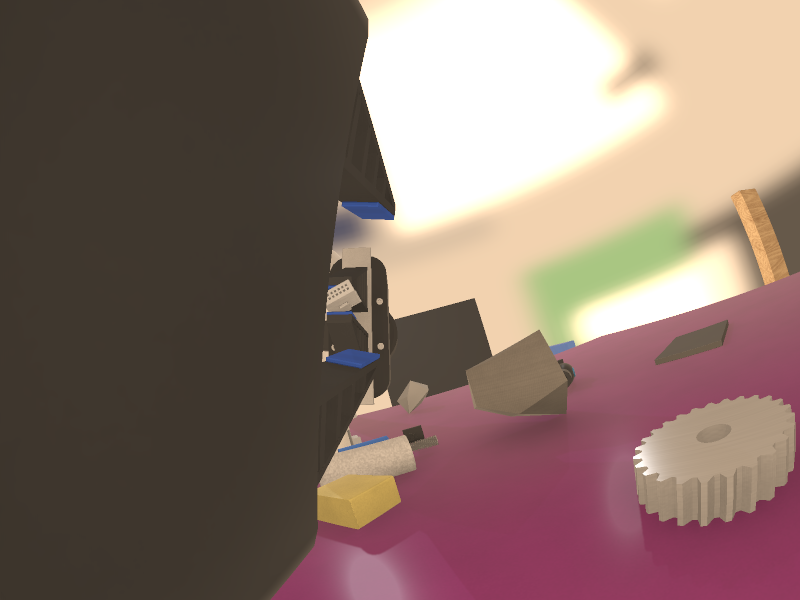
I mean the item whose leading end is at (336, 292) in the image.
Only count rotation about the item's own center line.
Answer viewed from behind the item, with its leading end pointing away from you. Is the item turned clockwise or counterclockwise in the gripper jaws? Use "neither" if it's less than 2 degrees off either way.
clockwise

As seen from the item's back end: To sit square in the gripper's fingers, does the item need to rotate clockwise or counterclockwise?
counterclockwise

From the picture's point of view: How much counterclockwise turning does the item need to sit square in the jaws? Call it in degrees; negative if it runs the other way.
-28
